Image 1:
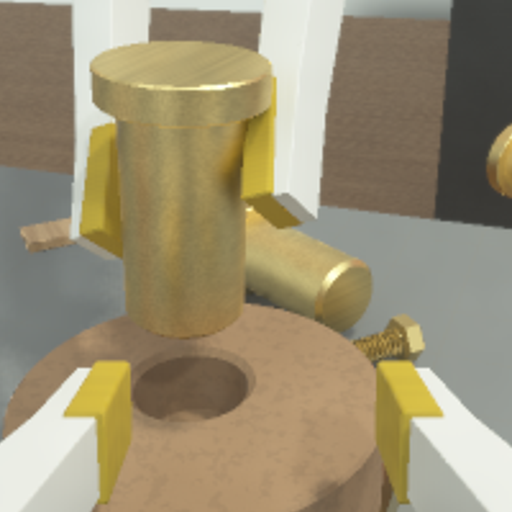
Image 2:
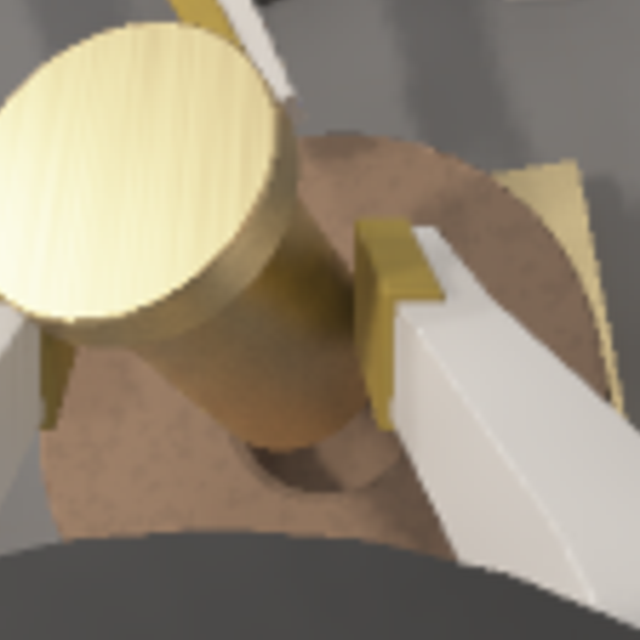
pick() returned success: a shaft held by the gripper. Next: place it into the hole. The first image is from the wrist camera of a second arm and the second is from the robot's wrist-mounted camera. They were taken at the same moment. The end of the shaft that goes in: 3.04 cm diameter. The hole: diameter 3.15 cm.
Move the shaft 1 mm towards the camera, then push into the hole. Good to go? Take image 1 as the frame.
No. Tilt the shaft's tail end 4° left, pivoting on its tip. Then make that move, and slide it straight in.

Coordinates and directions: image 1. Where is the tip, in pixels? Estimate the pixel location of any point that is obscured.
x=185, y=311

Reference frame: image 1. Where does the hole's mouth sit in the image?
x=190, y=381

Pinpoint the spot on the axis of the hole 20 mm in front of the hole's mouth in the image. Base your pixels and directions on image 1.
x=184, y=317

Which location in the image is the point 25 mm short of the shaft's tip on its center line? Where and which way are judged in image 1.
x=184, y=222

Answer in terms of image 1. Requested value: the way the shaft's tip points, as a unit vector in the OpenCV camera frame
[-0.03, 0.86, 0.51]

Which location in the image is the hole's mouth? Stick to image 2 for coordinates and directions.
x=324, y=398

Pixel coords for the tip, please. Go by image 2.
x=293, y=357

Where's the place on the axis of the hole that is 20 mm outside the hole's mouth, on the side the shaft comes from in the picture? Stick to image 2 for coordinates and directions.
x=293, y=353

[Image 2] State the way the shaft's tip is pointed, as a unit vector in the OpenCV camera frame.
[0.38, 0.50, 0.78]

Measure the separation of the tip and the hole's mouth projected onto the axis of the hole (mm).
21

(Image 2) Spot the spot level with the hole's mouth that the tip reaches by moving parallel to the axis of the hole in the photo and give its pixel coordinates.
x=327, y=404

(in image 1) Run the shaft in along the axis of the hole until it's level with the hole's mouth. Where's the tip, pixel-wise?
x=190, y=379
